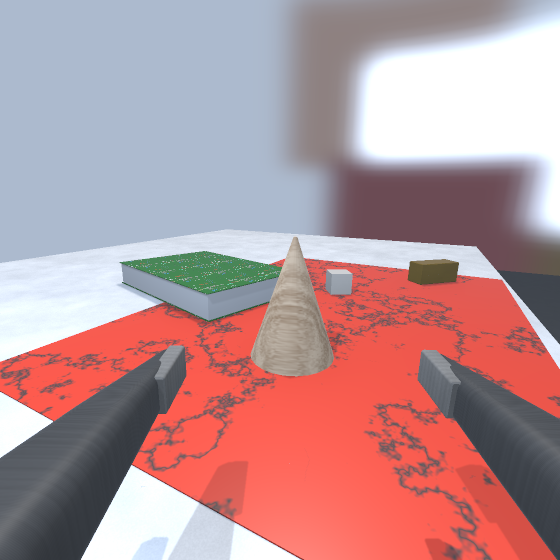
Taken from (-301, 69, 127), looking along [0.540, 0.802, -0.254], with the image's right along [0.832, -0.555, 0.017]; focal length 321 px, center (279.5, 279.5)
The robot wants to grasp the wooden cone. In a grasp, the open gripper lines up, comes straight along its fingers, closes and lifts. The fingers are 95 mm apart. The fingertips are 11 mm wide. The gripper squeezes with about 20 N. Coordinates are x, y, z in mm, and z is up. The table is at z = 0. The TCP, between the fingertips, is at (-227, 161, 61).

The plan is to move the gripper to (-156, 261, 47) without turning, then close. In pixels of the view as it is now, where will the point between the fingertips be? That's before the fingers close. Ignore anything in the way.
(295, 300)

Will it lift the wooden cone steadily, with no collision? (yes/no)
yes

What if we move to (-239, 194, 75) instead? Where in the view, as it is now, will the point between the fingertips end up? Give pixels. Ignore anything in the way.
(239, 312)

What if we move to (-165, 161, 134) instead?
(415, 183)

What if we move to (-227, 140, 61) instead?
(339, 388)
